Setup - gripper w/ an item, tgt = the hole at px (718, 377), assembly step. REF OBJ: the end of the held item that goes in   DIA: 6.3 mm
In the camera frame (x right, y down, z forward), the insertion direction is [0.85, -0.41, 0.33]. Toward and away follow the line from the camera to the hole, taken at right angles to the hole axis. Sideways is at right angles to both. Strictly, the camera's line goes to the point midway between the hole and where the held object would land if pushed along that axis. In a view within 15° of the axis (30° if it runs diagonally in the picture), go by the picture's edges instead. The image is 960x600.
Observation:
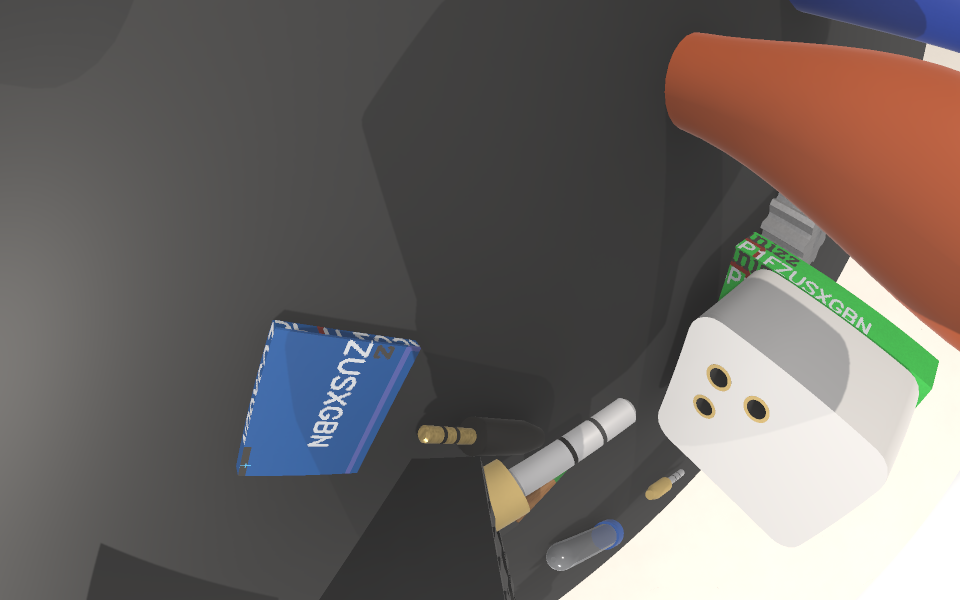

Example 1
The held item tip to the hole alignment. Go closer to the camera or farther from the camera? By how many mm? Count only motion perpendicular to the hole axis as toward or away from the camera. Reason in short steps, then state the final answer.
Tip at (629, 408), hole at (718, 377)
Gap along the axis ≈ 39.9 mm
Pushed straight in, it lands at (729, 325)
Its miss has a component of 41.9 px closer to the camera
Scale that way ≈ 2.42 px/mm
Offset = 41.9 / 2.42 = 17.3 mm
Answer: Farther, 17.3 mm
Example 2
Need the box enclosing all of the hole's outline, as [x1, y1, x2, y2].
[709, 368, 727, 387]
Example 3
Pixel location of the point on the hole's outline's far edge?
(713, 382)
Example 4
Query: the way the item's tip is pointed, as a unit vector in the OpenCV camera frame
[0.86, -0.42, 0.30]
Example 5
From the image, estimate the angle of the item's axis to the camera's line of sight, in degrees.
62 degrees
